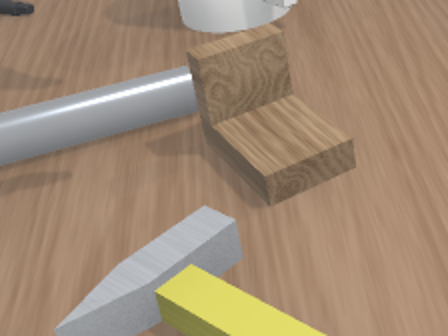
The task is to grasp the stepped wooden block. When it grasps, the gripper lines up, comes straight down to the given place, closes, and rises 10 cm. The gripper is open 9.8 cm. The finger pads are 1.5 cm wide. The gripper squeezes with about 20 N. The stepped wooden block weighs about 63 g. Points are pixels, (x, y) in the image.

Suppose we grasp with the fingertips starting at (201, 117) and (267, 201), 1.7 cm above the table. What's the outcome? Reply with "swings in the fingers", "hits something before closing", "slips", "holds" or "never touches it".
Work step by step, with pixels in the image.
Way in: a finger hits the stepped wooden block at (186, 51).
Answer: hits something before closing
